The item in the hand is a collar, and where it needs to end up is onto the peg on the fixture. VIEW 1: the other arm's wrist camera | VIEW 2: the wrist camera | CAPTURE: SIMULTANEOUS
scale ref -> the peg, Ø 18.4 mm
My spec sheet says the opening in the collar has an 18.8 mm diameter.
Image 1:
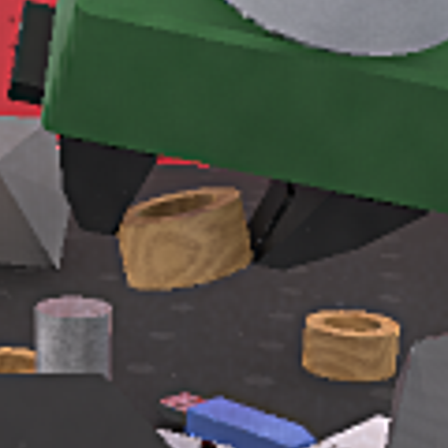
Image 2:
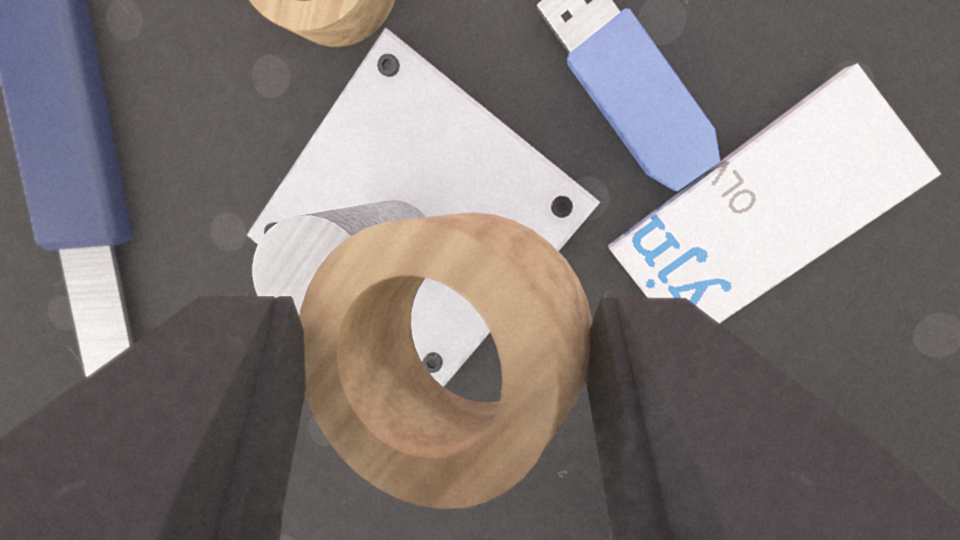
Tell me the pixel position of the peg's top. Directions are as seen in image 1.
(73, 307)
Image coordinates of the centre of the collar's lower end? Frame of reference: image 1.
(189, 269)
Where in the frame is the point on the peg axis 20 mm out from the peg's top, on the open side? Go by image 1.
(74, 227)
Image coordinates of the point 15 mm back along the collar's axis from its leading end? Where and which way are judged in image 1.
(176, 209)
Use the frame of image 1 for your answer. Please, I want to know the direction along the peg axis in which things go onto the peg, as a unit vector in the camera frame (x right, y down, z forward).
[0.01, 0.96, 0.29]
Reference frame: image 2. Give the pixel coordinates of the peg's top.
(309, 276)
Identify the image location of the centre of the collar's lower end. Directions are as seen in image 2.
(476, 330)
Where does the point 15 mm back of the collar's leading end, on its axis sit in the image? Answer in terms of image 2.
(417, 366)
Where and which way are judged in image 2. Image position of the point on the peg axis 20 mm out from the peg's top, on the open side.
(229, 309)
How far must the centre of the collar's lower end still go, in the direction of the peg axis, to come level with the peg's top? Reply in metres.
0.0102 m
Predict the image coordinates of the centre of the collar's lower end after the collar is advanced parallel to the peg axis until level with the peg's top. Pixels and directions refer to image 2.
(488, 310)
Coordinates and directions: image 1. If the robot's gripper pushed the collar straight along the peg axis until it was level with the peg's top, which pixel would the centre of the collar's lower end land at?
(187, 310)
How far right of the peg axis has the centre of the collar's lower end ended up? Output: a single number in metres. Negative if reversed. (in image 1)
0.0273
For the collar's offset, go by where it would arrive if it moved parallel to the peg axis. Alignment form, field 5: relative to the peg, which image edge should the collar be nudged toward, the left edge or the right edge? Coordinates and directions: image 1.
Left edge
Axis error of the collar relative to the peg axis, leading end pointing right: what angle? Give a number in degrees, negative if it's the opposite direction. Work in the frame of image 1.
14
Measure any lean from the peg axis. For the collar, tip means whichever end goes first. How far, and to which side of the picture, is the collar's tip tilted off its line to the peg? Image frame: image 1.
14° to the right
